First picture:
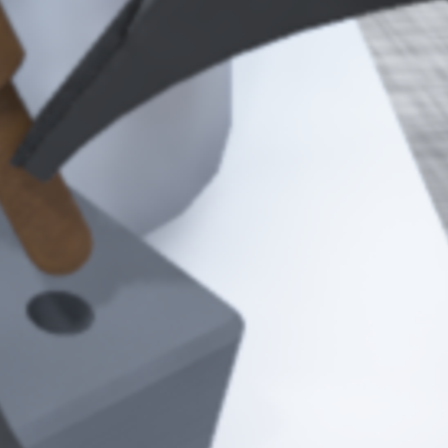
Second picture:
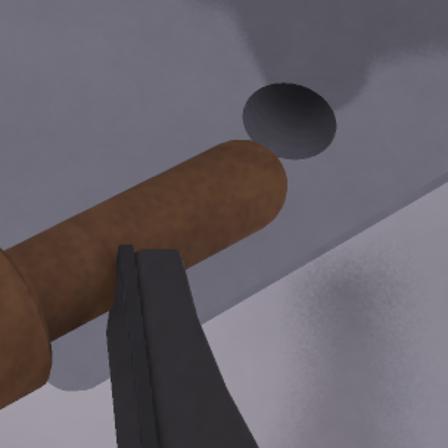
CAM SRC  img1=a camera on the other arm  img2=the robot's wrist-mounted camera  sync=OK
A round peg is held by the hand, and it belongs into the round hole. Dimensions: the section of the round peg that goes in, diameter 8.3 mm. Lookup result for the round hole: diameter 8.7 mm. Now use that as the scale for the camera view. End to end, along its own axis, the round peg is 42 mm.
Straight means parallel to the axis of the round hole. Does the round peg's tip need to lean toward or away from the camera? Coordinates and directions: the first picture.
It needs to lean away from the camera.

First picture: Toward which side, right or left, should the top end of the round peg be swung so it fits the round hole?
right

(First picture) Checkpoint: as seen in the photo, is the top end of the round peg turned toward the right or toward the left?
left

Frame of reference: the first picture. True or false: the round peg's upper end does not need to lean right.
false
